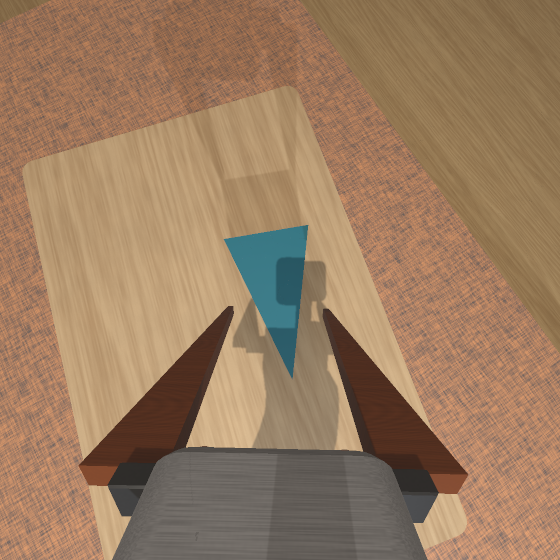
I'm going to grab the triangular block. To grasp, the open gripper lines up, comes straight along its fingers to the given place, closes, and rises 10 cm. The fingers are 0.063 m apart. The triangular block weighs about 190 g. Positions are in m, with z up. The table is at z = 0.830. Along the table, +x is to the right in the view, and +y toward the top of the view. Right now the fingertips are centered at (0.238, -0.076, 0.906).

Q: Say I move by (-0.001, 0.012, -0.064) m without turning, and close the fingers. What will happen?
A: It's held firmly, and lifts cleanly.

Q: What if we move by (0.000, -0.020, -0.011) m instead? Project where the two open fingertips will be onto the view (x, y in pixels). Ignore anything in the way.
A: (235, 336) and (320, 338)

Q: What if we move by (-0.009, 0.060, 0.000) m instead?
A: (223, 228) and (308, 230)
